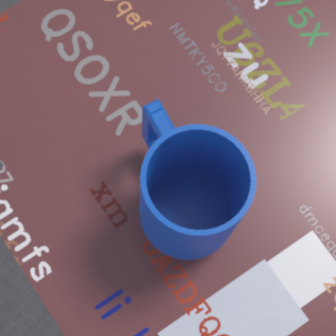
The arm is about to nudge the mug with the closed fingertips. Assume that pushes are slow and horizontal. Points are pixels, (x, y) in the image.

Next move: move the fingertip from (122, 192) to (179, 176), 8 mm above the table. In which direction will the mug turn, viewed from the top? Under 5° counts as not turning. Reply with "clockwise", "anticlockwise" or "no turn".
clockwise
